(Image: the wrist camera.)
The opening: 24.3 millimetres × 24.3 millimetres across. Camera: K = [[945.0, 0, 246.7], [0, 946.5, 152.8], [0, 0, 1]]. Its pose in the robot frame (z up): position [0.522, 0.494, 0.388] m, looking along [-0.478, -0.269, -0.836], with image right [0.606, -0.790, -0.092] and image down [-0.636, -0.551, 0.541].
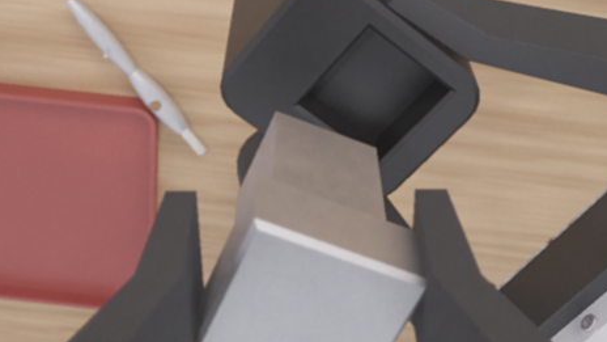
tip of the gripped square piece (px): [305, 172]
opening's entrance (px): [374, 99]
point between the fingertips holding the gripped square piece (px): [305, 244]
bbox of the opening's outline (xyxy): [298, 28, 451, 164]
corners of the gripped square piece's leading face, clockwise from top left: [276, 111], [375, 148], [331, 229], [236, 195]
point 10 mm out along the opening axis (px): [377, 120]

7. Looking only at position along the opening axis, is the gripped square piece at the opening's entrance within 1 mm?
no
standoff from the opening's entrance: 26.0 mm
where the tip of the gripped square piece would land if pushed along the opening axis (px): [304, 112]

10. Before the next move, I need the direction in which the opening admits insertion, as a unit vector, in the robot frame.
[-0.06, 0.01, -1.00]

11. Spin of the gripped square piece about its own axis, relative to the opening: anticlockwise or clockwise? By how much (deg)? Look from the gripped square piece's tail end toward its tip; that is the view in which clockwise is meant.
16 degrees anticlockwise

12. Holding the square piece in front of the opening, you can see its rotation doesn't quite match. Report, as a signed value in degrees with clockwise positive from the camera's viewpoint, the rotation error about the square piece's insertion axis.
-16 degrees

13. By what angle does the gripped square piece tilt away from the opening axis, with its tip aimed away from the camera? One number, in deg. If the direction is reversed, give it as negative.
0

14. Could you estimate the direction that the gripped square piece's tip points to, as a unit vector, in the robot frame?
[-0.06, 0.01, -1.00]

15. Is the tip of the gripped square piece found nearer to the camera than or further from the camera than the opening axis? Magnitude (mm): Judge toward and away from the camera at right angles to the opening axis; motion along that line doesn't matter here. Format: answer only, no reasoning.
1.9 mm further

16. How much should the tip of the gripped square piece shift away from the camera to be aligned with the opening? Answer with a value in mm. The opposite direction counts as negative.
-1.9

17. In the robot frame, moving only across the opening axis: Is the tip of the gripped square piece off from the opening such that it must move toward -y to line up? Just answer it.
yes

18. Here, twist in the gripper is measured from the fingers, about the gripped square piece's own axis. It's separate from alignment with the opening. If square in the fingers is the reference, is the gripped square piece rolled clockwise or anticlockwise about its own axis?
clockwise

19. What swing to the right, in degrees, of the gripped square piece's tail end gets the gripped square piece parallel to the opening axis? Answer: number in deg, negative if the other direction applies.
0

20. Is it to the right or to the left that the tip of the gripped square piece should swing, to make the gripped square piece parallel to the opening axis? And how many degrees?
0 degrees

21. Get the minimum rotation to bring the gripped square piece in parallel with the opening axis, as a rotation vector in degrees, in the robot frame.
[0, 0, 0]

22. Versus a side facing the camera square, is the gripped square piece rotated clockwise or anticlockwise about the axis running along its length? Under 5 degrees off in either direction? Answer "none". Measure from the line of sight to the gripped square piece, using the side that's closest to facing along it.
clockwise
